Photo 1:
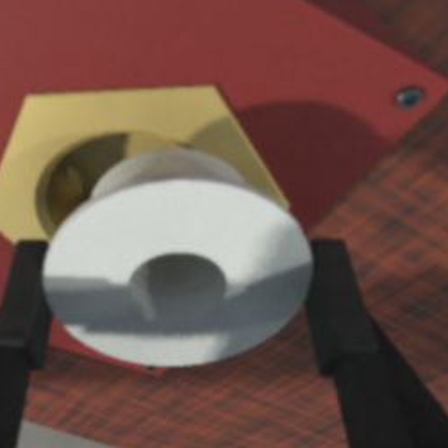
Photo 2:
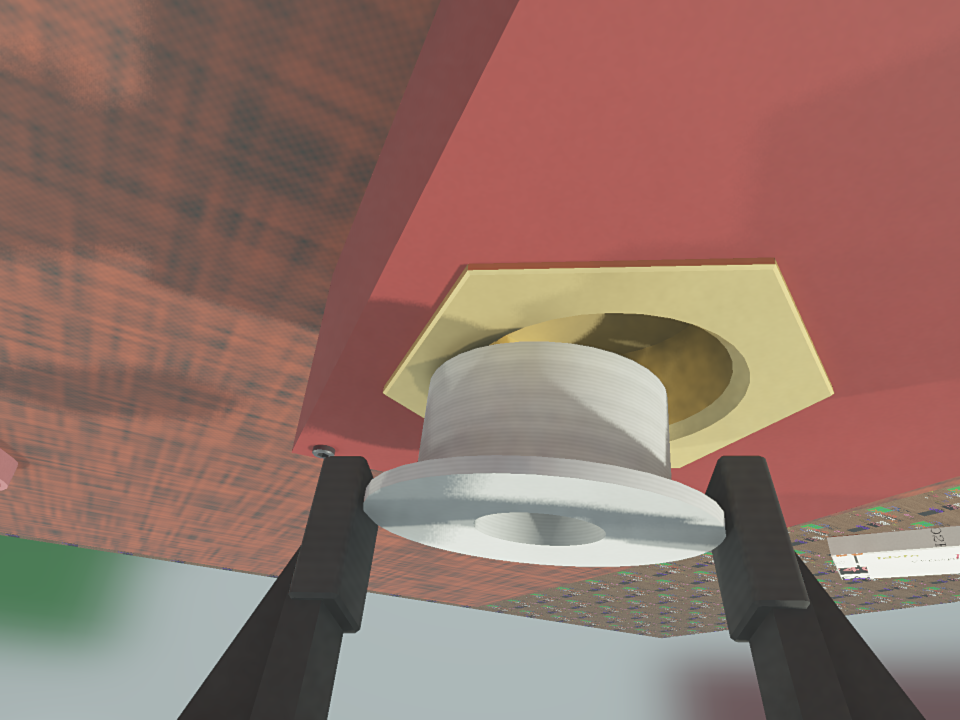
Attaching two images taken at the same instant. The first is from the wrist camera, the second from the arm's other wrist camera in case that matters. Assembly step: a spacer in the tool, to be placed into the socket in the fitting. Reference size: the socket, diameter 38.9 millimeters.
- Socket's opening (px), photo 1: (131, 212)
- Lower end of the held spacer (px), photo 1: (169, 217)
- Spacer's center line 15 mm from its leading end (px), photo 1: (175, 269)
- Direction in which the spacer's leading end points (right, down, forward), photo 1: [-0.01, -0.56, 0.83]
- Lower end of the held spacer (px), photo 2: (545, 400)
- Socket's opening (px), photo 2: (600, 395)
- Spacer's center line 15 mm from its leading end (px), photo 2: (540, 497)
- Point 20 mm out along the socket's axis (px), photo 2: (607, 524)
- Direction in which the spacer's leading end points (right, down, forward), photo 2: [0.09, -0.88, 0.47]
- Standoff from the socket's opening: 1.4 mm
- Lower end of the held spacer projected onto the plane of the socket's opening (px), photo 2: (545, 393)
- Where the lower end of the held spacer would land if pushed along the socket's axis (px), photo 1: (169, 213)

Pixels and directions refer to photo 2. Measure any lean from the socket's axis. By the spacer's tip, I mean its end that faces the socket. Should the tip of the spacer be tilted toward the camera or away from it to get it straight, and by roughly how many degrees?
Away from the camera, 3°

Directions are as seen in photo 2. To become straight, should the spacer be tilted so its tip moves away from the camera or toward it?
It should be tilted so its tip moves away from the camera.

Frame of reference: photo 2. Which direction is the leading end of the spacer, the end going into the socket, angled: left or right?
right

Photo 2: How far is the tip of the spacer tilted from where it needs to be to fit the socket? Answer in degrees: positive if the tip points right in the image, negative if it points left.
+3°
